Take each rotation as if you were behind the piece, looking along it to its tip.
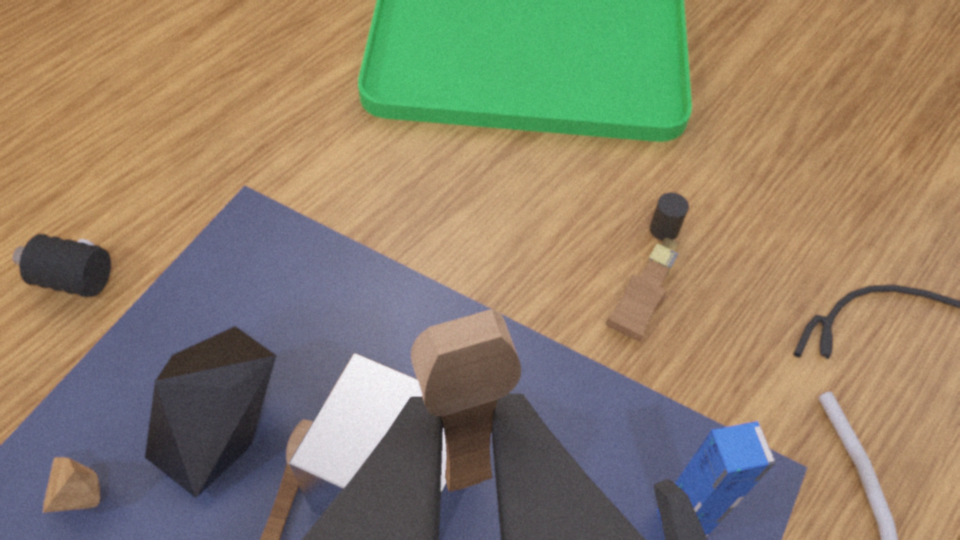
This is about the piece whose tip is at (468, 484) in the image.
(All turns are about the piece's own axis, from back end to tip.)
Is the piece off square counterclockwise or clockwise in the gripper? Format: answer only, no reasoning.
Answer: counterclockwise
